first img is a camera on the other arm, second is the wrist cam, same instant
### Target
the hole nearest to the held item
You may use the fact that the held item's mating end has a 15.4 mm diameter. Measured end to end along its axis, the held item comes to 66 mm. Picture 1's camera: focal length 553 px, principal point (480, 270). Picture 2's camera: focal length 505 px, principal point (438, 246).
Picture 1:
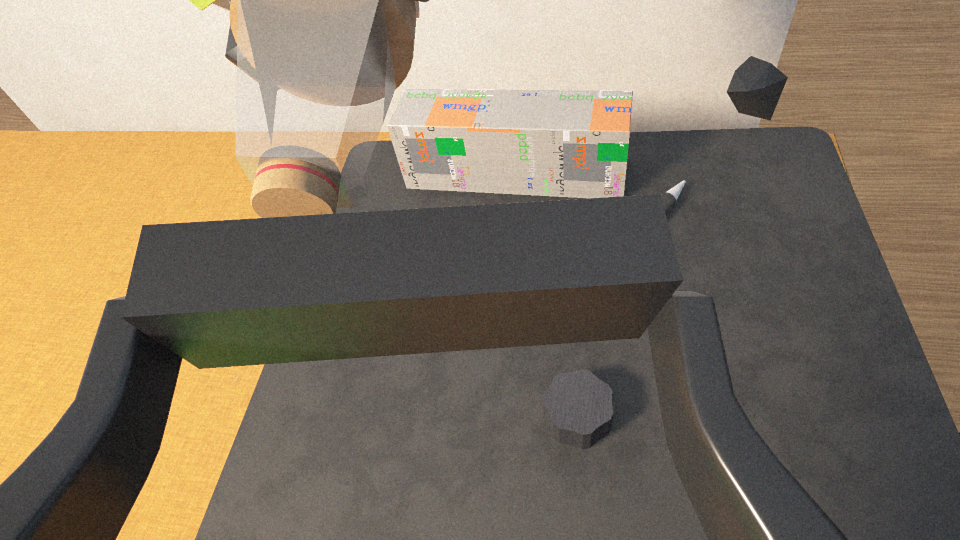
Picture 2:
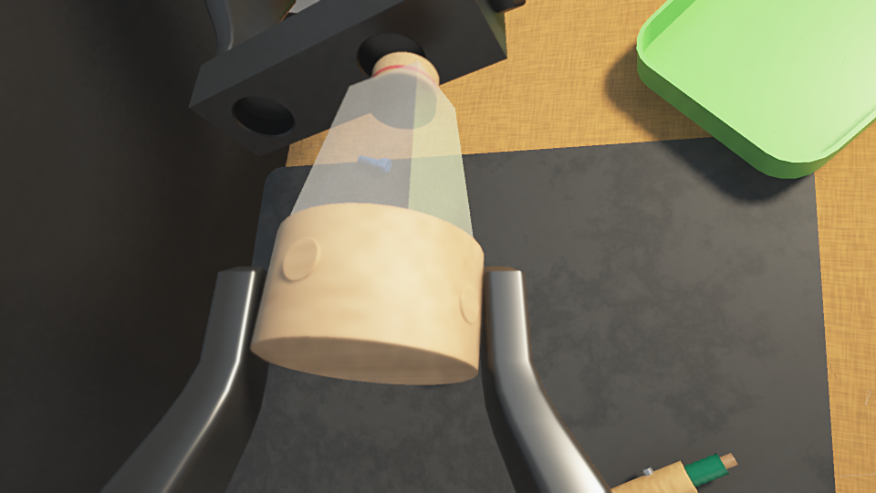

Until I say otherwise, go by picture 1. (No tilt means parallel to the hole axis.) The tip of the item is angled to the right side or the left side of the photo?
It is angled to the left side.

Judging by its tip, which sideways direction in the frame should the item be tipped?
Right

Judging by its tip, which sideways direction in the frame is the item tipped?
Left

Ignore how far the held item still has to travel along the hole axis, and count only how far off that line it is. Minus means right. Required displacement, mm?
-5.8 mm
